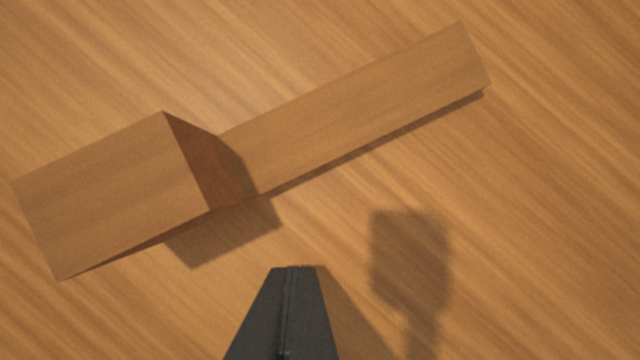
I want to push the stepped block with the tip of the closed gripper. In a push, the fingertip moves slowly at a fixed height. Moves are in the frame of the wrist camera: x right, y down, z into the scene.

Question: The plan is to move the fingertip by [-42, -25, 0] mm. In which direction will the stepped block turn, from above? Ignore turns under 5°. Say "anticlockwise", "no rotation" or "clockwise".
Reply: clockwise

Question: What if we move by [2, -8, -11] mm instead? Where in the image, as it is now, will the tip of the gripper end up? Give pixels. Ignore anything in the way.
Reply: [296, 262]

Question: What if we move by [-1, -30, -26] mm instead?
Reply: [282, 205]
